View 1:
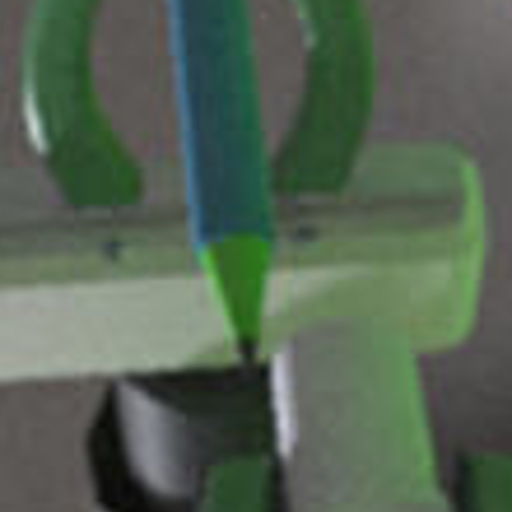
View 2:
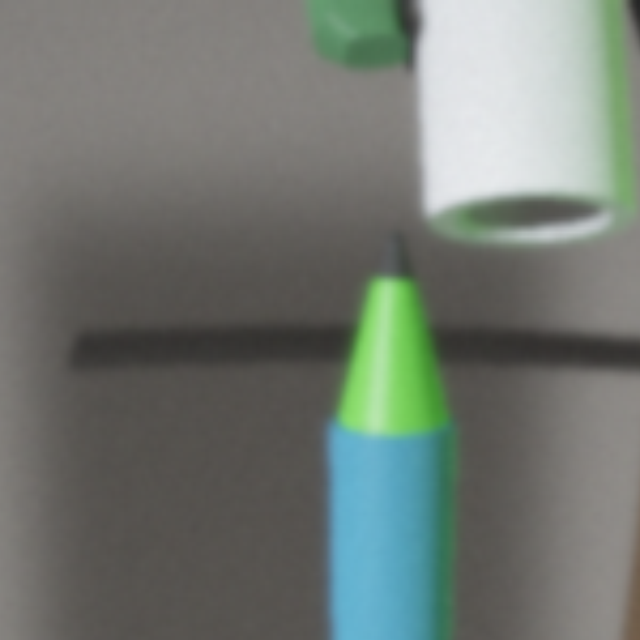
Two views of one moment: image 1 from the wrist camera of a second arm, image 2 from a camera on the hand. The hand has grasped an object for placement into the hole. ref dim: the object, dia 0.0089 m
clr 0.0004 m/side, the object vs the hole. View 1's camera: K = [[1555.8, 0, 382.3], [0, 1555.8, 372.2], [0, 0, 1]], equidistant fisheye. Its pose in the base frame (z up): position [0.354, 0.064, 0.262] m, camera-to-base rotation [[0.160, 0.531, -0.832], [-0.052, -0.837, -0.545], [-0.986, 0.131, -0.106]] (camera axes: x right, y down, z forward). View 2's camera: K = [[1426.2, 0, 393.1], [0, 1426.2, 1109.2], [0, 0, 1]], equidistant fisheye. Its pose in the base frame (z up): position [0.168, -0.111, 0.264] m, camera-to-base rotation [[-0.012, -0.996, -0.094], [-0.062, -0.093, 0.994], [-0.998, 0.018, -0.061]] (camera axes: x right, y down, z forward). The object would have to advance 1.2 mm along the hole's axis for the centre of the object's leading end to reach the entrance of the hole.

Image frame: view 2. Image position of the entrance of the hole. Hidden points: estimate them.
(531, 219)
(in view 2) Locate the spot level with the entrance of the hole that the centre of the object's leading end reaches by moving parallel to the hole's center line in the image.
(394, 215)
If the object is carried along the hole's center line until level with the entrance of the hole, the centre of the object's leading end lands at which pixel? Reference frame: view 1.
(251, 381)
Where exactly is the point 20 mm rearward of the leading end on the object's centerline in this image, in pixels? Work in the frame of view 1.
(231, 201)
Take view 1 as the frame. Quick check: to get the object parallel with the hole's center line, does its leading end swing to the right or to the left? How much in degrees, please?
0 degrees
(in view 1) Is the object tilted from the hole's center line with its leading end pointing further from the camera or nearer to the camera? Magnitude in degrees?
23 degrees further
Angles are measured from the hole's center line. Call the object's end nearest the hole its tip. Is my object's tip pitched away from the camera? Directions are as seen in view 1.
Yes.
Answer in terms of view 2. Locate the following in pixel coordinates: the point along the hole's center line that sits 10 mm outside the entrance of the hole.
(538, 352)
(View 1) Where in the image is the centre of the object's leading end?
(250, 373)
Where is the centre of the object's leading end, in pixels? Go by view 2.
(395, 231)
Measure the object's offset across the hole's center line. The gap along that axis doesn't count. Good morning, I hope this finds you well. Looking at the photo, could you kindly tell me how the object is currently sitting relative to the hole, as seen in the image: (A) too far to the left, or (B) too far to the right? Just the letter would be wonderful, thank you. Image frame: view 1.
A
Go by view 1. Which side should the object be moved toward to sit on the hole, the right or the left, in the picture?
right
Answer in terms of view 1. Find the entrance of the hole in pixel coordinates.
(343, 365)
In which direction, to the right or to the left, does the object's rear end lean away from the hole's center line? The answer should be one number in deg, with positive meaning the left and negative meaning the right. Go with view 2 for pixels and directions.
4
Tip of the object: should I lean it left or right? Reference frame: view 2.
Left.
